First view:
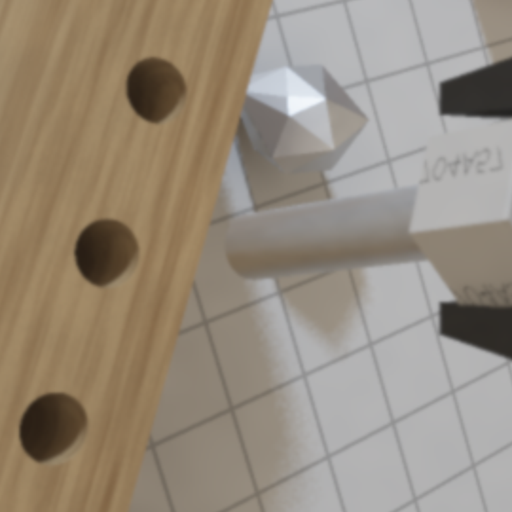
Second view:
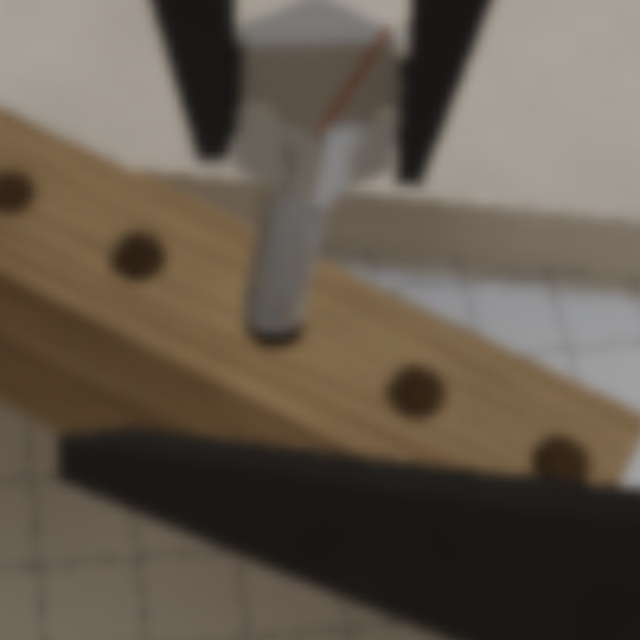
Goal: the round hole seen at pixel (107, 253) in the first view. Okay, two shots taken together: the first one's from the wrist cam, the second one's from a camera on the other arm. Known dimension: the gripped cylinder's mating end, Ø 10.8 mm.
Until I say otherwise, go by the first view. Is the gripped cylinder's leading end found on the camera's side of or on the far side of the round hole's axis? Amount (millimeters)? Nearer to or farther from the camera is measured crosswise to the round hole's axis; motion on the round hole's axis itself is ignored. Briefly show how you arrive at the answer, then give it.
The first view: tip at (252,246), round hole at (107,253)
The second view: tip at (272,306), round hole at (274,322)
Let g be the gap along the axis, d the offset away from the first view's camera, and s the offset downward in the first view
s ≈ 1.1 mm
In the first view it looks 22.6 mm out along the axis: 0.44 g + 0.9 d = 22.6
In the second view it looks 2.7 mm out along the axis: 0.55 g - 0.83 d - 0.03 s = 2.7
Solving: g = 24.7 mm, d = 13.1 mm
Answer: Far side, 13.1 mm

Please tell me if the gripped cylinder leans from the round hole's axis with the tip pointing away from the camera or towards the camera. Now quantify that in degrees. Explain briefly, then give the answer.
If it were straight, the gripped cylinder would be seen about 32° from end-on
It's seen about 36° from end-on
Its tail end leans 36 - 32 = 4° away from the camera, so its tip points towards the camera
Answer: Towards, 4°

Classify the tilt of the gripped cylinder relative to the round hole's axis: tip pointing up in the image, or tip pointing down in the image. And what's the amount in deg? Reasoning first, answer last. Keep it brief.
Tip at (252,246)
50 mm back along its center line: (469,216)
If it were straight, that would be at (452,229)
The difference has a component of 11.5 px up in the image
At about 7.43 px/mm, that's 11.5 / 7.43 = 1.5 mm
Its tail end leans asin(1.5 / 50) = 2° that way, so its tip points down in the image
Answer: Down, 2°
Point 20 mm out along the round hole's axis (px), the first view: (165,247)
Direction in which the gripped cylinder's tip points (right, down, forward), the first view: [-0.71, 0.10, 0.70]
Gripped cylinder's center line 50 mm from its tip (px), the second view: (307,140)
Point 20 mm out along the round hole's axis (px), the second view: (282,262)
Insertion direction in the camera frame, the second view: [-0.01, 0.61, 0.79]
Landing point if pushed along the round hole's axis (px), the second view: (262,380)
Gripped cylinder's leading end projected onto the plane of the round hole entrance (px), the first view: (177,253)

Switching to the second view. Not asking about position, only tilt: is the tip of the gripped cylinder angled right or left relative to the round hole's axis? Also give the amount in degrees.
Left, 2°

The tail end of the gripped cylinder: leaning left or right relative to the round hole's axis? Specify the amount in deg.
Right, 2°
